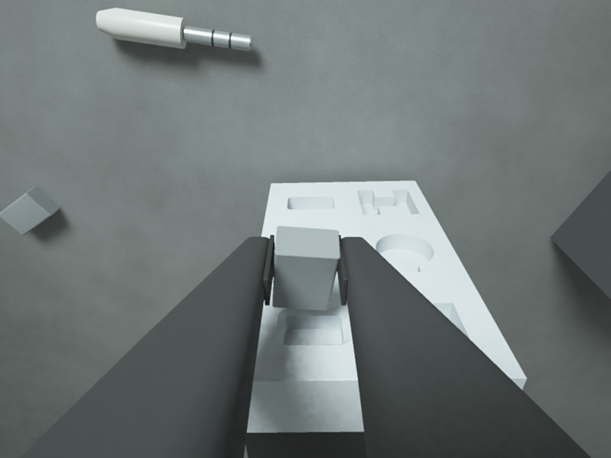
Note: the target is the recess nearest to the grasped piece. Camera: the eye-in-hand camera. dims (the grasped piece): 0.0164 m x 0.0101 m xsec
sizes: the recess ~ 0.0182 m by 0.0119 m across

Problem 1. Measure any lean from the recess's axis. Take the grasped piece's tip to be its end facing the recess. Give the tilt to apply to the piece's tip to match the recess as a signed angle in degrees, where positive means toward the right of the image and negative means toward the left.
+6°

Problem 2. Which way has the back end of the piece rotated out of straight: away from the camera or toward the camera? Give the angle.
Toward the camera, 15°

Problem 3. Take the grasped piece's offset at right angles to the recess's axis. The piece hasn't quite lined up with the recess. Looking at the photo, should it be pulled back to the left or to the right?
It should be pulled back to the right.

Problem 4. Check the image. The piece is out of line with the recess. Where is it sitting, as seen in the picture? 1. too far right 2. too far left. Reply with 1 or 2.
2

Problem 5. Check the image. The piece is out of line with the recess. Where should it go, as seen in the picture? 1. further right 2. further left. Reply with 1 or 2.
1

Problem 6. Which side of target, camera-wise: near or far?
Far.

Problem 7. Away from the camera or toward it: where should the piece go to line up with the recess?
Toward it

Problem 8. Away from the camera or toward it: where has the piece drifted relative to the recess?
Away from it
